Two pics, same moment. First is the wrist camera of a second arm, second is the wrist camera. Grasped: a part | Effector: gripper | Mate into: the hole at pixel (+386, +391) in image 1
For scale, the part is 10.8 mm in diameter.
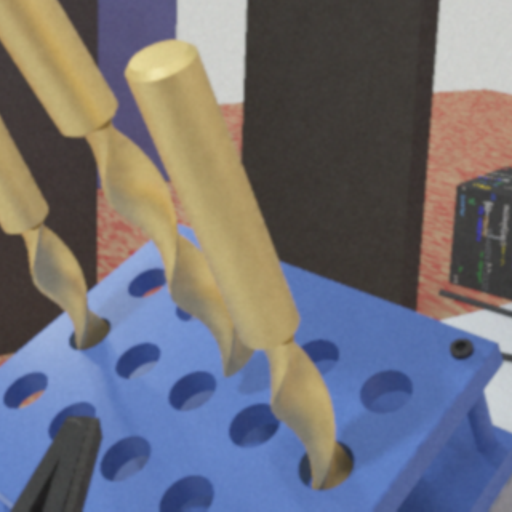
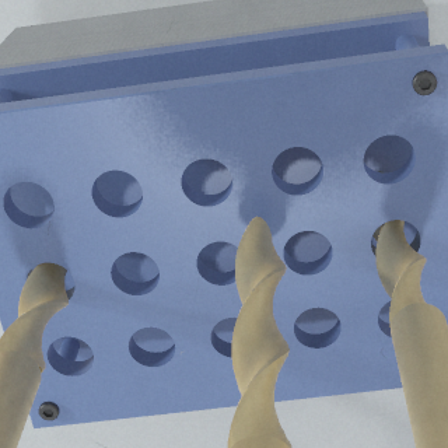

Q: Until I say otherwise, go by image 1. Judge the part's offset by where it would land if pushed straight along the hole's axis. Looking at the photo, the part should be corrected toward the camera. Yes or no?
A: Yes
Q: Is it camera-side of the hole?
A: No.
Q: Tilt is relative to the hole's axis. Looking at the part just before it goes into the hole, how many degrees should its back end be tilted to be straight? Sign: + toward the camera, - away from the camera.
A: -3°
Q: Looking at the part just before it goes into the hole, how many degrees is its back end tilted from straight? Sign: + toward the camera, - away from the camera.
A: +3°
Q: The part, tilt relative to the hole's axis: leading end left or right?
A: Right
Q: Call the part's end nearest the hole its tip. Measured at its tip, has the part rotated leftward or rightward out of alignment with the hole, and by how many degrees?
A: Rightward, 6°
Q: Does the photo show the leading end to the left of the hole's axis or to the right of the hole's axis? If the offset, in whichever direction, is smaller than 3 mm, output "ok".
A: Left
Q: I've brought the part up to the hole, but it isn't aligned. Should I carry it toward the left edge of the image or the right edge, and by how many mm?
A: The right edge, 25.9 mm
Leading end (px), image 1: (240, 358)
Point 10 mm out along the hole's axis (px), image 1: (375, 357)
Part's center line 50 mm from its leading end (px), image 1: (135, 190)
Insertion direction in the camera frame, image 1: [0.26, 0.82, 0.50]
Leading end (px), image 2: (260, 237)
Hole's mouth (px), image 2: (389, 159)
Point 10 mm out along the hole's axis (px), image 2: (394, 177)
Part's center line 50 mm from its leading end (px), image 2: (260, 387)
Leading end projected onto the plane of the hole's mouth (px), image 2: (261, 224)
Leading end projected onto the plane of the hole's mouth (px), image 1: (250, 379)
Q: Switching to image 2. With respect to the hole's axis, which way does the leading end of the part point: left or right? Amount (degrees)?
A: Right, 1°
